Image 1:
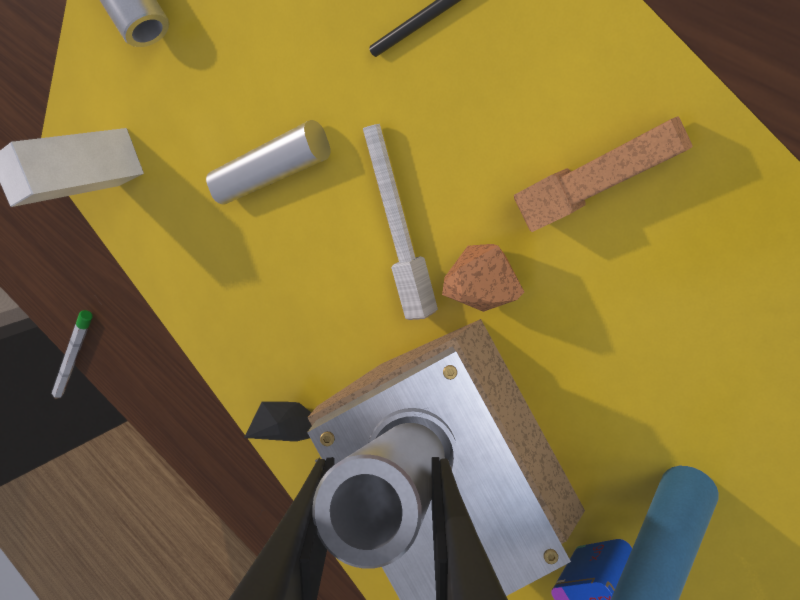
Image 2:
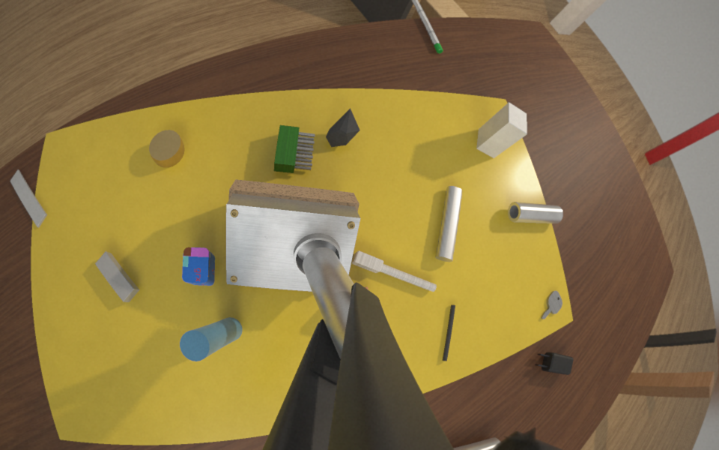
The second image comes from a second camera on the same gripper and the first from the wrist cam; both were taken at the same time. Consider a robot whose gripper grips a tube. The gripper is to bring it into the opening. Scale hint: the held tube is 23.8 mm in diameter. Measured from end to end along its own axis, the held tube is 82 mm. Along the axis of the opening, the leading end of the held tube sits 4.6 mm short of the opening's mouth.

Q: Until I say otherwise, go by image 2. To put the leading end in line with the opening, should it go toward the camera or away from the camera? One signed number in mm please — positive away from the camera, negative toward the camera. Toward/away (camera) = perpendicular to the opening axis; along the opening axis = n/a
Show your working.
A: Image 2: leading end at x=320, y=263, opening at x=317, y=259
Image 1: leading end at x=410, y=457, opening at x=412, y=457
Let g be the gap along the axis, d the offset away from image 2's camera, and s the offset to the right in image 2
s ≈ 1.3 mm
In image 2 it looks 2.8 mm out along the axis: 0.52 g + 0.85 d - 0.01 s = 2.8
In image 1 it looks 0.0 mm out along the axis: 0.27 g - 0.66 d - 0.7 s = 0.0
Solving: g = 4.6 mm, d = 0.5 mm
Answer: -0.5
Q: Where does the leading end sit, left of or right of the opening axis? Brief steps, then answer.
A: Leading end at x=320, y=263, opening at x=317, y=259
Gap along the axis ≈ 4.6 mm
Pushed straight in, it lands at x=319, y=259
Its miss has a component of 2.0 px right
Scale that way ≈ 1.49 px/mm
Offset = 2.0 / 1.49 = 1.3 mm
Answer: Right
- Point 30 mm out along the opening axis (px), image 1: x=411, y=484
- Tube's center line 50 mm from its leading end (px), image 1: x=388, y=484
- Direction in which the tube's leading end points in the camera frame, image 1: [0.12, 0.10, 0.99]
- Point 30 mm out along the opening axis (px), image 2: x=321, y=285
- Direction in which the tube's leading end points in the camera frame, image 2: [-0.35, -0.40, 0.85]
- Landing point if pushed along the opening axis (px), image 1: x=410, y=453
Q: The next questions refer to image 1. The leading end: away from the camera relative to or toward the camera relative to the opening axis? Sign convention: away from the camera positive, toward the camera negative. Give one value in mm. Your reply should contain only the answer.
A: -1.3
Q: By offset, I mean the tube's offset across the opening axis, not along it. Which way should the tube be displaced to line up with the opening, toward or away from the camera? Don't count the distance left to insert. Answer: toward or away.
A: away
